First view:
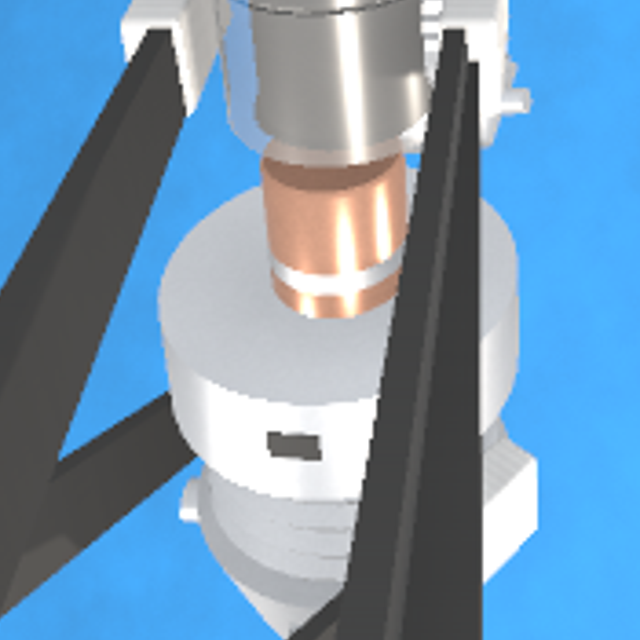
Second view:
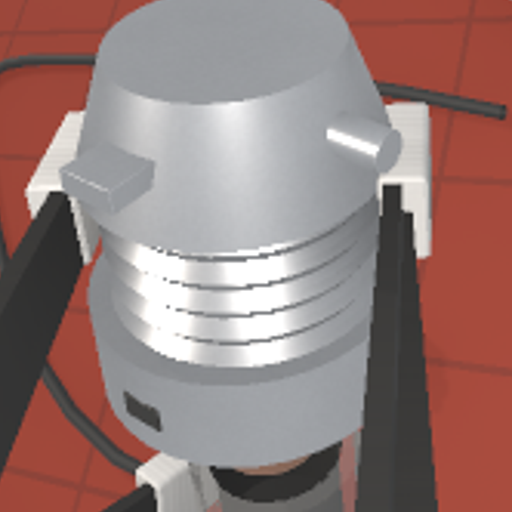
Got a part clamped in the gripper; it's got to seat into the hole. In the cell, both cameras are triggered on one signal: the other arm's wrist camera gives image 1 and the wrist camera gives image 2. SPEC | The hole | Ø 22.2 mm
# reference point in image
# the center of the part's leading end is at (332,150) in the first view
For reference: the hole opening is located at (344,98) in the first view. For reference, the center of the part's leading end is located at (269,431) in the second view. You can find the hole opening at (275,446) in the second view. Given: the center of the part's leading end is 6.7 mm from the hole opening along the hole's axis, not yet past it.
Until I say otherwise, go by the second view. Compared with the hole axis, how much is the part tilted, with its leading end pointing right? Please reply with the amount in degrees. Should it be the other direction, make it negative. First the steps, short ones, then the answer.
Leading end at (269,431)
50 mm back along its center line: (243,199)
If it were straight, that would be at (238,198)
The difference has a component of 4.5 px right
At about 6.65 px/mm, that's 4.5 / 6.65 = 0.7 mm
Its tail end leans asin(0.7 / 50) = 1° that way, so its leading end points left
Answer: -1
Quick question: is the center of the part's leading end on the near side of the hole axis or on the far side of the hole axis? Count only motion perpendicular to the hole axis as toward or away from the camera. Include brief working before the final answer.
The second view: leading end at (269,431), hole at (275,446)
The first view: leading end at (332,150), hole at (344,98)
Let g be the gap along the axis, d the offset away from the second view's camera, and s the offset to the right in the second view
s ≈ -0.7 mm
In the second view it looks 2.5 mm out along the axis: 0.67 g + 0.74 d = 2.5
In the first view it looks 6.7 mm out along the axis: 0.84 g - 0.24 d - 0.48 s = 6.7
Solving: g = 6.8 mm, d = -2.8 mm
Answer: near side
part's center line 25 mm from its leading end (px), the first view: (343,294)
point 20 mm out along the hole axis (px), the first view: (354,218)
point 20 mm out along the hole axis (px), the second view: (264,363)
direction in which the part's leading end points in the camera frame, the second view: [0.02, 0.88, 0.47]
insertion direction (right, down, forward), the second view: [0.03, 0.88, 0.47]
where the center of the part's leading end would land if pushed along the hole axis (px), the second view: (273,458)
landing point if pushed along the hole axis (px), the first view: (328,108)
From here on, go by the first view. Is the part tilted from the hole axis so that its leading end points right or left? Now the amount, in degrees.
right, 1°
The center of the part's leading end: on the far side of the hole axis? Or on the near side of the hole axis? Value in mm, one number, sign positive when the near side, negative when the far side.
+1.8
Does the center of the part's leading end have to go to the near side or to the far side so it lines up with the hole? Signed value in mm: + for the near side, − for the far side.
-1.8
